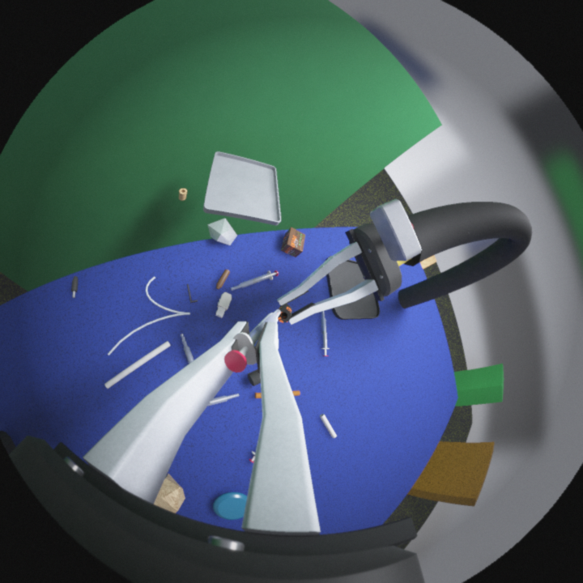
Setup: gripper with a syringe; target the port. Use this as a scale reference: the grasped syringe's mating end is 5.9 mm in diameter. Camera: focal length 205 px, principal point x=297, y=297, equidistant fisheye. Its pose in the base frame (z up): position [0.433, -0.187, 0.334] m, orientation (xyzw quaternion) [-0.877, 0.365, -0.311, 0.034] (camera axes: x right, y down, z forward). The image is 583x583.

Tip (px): x=278, y=312
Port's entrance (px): x=283, y=315
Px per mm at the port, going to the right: 1.0
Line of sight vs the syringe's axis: 18.5°

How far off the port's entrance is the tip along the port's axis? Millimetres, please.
Can't tell exactly from this far: about 21 to 43 mm. A closer look would settle it.
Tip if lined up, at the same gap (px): x=281, y=322
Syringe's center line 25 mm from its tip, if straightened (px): x=274, y=319
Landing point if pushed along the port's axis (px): x=280, y=306

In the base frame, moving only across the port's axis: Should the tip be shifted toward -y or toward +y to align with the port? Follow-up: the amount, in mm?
-y, 9.8 mm

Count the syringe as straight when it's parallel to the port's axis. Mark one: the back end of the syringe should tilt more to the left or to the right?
right

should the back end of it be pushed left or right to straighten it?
right

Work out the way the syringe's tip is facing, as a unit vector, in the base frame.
[0.72, -0.12, -0.68]

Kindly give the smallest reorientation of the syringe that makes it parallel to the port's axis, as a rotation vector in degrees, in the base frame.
[3, 4, 3]

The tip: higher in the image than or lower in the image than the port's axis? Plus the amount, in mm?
Higher, 10.0 mm
